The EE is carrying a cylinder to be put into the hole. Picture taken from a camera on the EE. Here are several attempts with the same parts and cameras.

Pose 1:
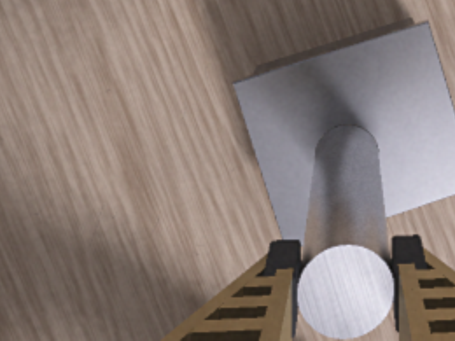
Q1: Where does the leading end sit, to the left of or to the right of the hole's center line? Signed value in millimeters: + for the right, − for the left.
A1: -0.1
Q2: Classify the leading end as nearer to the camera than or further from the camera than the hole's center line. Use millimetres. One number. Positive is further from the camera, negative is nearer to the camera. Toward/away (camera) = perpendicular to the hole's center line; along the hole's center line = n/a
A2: 0.0

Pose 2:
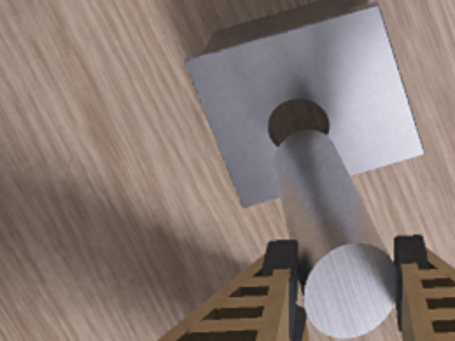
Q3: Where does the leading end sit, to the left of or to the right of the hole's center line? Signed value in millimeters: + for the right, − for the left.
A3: 3.3
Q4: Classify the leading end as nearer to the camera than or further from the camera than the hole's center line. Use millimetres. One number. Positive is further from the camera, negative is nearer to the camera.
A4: 3.9

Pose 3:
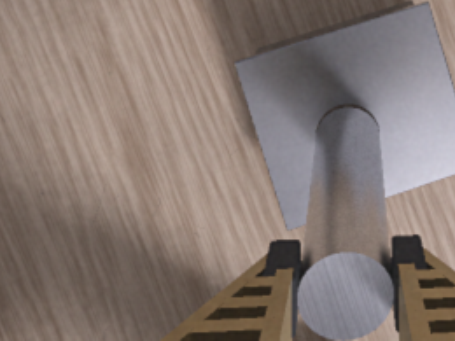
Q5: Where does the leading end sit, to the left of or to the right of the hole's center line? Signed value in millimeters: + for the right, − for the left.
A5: 0.0
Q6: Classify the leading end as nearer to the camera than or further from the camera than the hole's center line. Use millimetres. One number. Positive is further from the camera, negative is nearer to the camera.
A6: 0.0

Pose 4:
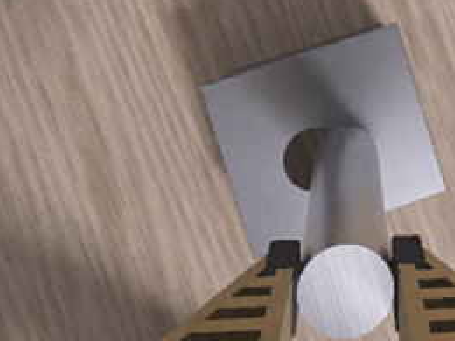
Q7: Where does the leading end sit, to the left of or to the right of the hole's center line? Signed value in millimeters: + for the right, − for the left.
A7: 9.0
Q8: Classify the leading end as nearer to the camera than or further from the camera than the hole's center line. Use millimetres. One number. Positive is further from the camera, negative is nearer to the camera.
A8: -0.3

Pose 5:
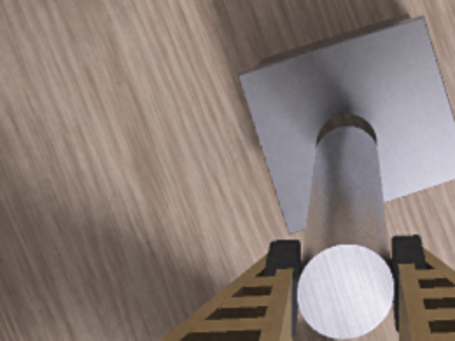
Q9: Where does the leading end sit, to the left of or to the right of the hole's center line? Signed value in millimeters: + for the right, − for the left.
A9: 0.0
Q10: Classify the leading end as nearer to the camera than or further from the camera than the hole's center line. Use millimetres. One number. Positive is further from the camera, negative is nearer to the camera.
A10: 0.0

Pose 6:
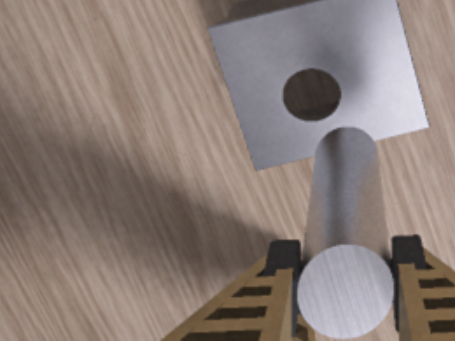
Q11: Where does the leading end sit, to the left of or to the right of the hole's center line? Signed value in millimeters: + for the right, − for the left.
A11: 12.3
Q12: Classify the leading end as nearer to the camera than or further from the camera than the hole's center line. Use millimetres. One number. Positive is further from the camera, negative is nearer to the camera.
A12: 6.7

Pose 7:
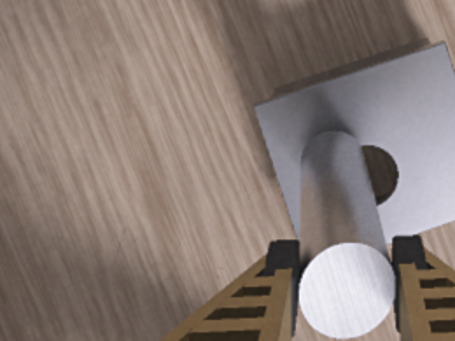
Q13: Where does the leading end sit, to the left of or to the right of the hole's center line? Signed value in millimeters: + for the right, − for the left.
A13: -10.1
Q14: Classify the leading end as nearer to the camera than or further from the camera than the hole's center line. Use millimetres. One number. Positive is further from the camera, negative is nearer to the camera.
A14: -5.3

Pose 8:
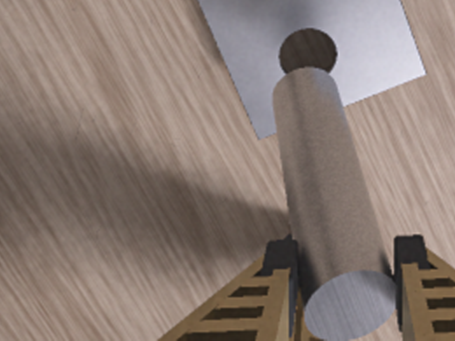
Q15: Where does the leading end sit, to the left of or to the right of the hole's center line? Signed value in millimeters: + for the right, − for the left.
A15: -2.0
